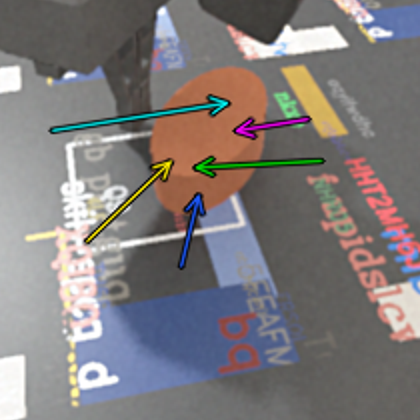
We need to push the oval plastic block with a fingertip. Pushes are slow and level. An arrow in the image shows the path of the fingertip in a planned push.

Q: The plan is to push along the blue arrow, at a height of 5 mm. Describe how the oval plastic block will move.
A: It slides along with almost no turn.

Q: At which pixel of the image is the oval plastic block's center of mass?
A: (210, 135)

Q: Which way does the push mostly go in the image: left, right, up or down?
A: up

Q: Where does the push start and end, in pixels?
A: From (181, 266) to (198, 196)
